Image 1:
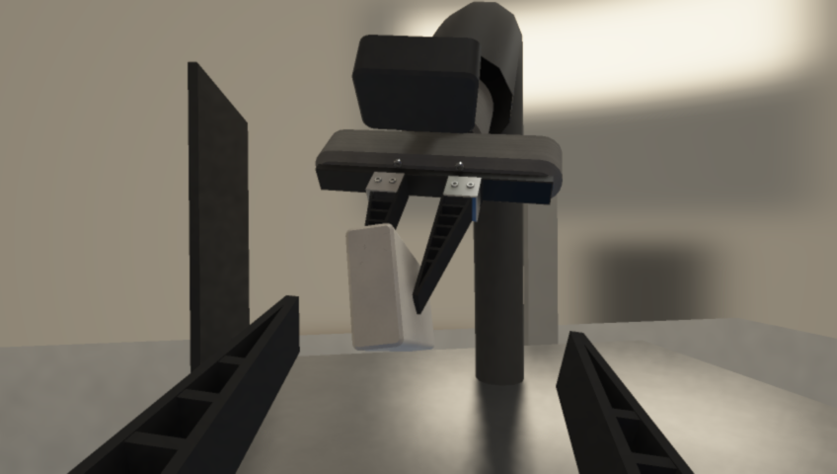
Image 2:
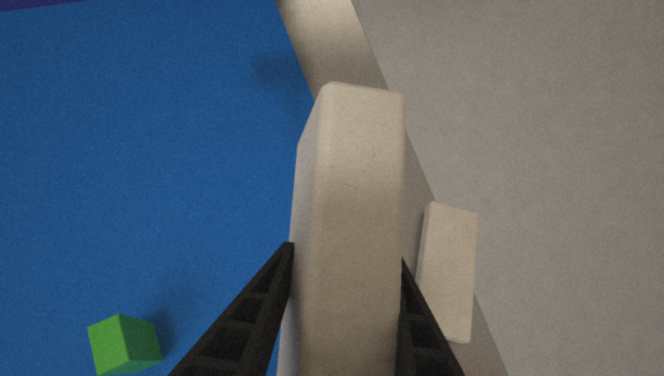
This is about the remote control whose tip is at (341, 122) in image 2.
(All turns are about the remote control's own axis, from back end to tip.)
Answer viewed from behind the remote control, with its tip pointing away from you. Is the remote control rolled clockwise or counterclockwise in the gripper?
clockwise

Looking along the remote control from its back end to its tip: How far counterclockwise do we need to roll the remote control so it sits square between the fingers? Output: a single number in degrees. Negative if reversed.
14

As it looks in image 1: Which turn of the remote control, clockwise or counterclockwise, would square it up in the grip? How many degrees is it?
14° clockwise

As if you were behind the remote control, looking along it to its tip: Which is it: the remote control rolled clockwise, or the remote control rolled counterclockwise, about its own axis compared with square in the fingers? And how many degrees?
14° clockwise
